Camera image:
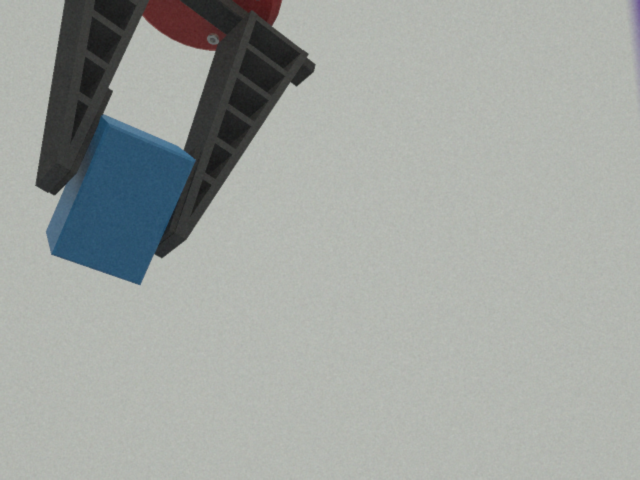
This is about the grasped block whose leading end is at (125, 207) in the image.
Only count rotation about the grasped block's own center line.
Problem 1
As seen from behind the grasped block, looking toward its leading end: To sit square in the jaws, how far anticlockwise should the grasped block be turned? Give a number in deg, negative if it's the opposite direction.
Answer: 10
